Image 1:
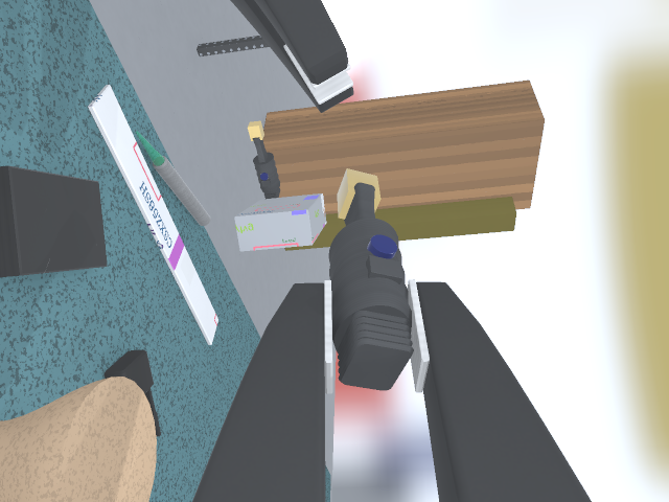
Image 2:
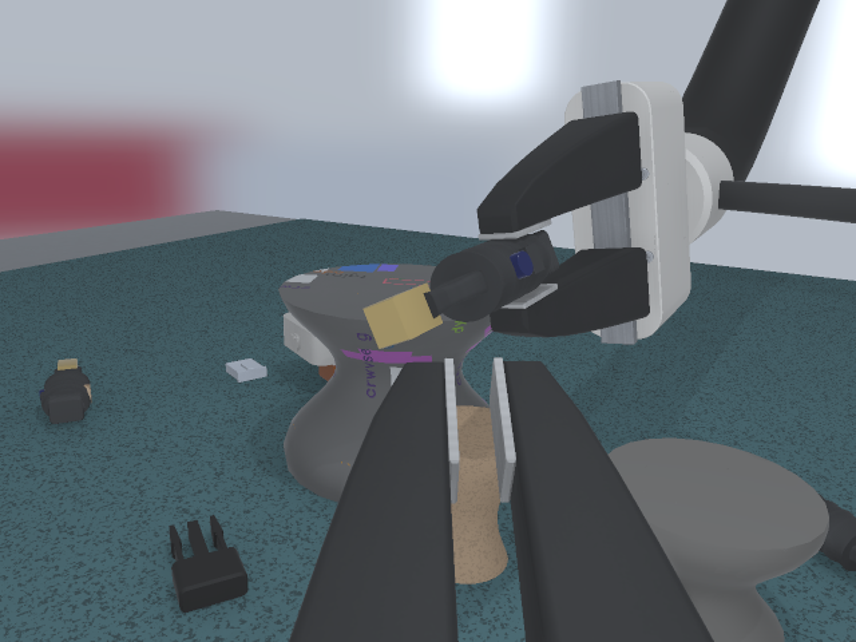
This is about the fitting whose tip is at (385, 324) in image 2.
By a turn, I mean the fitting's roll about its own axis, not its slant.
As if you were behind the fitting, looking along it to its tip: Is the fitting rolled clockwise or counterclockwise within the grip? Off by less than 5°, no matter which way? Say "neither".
clockwise
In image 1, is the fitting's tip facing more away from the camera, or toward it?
away
